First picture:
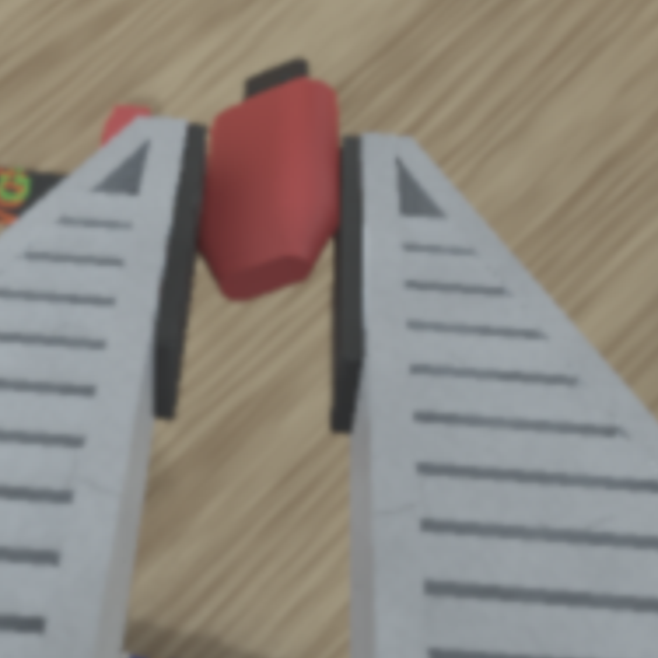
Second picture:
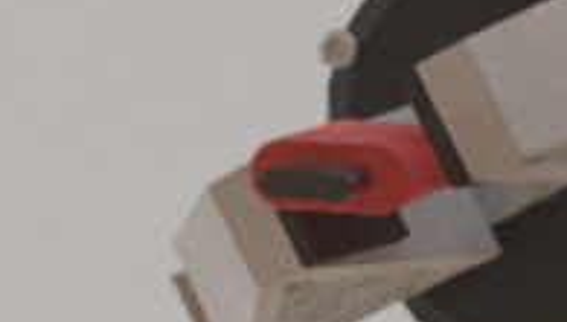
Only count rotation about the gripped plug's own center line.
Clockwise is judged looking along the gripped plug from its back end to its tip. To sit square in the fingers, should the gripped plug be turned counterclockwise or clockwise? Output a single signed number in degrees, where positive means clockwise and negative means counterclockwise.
31

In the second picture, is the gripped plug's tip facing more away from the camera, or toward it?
Toward

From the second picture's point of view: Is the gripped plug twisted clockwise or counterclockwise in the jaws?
Clockwise
